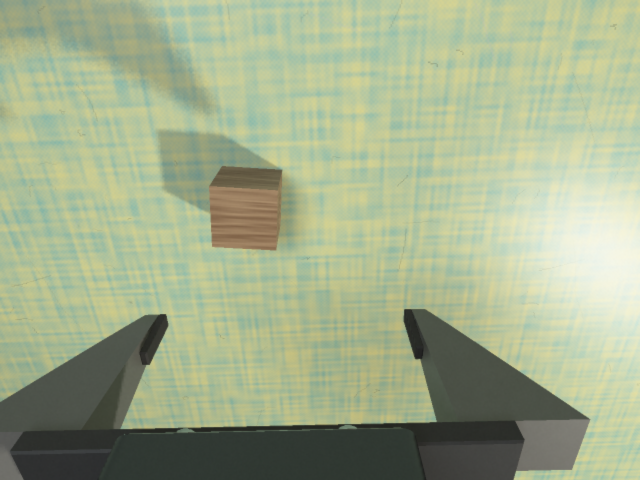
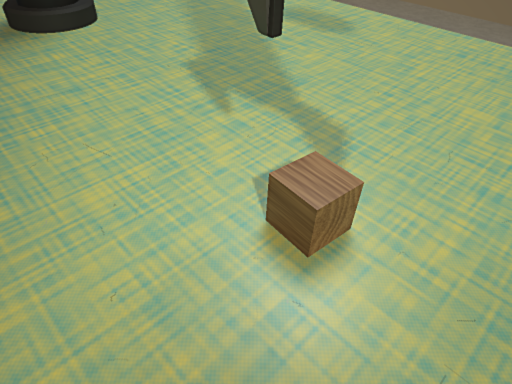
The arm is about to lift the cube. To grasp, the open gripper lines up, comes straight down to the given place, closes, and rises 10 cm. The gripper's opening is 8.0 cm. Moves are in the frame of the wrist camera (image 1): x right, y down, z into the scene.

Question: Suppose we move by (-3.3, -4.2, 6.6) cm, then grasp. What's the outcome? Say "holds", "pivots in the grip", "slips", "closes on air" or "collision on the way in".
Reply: holds
